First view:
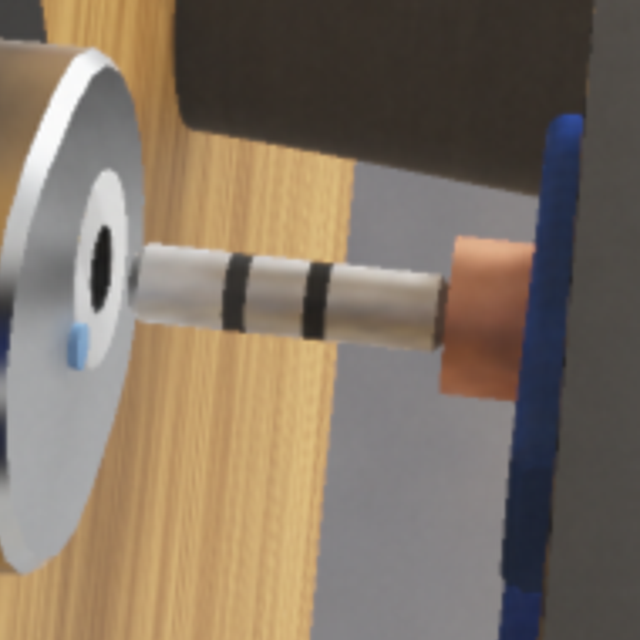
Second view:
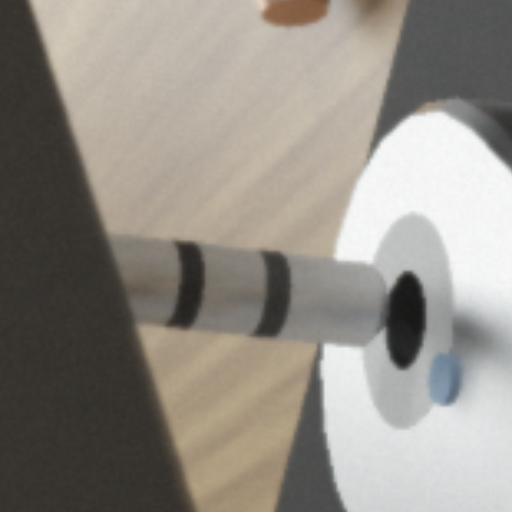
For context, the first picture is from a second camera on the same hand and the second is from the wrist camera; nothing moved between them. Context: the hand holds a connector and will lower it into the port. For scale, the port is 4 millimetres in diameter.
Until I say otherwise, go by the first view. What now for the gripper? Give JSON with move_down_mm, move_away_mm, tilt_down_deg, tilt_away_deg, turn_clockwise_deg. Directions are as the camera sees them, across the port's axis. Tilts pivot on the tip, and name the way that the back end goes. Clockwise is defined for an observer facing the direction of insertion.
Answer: {"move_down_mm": -0.4, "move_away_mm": -0.3, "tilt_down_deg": -1, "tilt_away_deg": -1, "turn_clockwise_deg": 0}
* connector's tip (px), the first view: [133, 281]
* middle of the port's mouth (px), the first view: [100, 269]
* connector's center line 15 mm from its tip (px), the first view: [471, 317]
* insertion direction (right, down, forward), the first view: [-0.99, -0.09, -0.06]
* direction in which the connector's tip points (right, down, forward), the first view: [-0.99, -0.11, -0.07]
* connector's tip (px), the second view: [375, 306]
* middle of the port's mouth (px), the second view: [406, 320]
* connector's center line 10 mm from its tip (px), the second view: [132, 279]
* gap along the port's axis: 1.4 mm
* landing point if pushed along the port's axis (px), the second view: [410, 309]
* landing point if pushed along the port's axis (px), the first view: [101, 278]
